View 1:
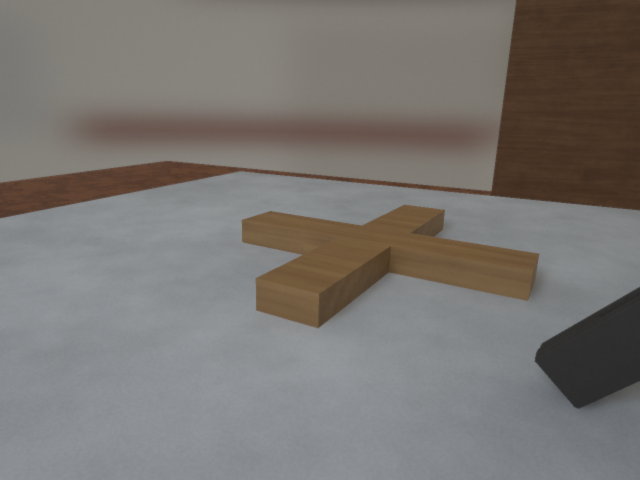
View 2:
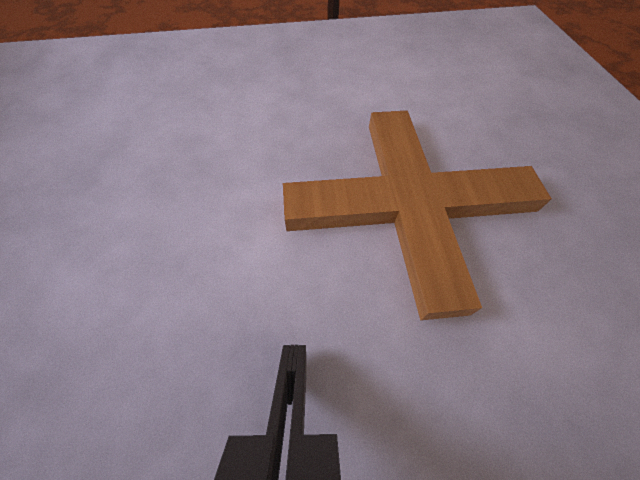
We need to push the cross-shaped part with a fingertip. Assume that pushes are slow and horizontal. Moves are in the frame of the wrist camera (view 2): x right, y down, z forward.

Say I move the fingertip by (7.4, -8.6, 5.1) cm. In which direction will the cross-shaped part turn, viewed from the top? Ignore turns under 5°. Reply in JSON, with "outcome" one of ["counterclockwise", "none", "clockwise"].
{"outcome": "none"}

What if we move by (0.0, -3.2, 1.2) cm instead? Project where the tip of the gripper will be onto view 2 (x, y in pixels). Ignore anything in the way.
(296, 291)
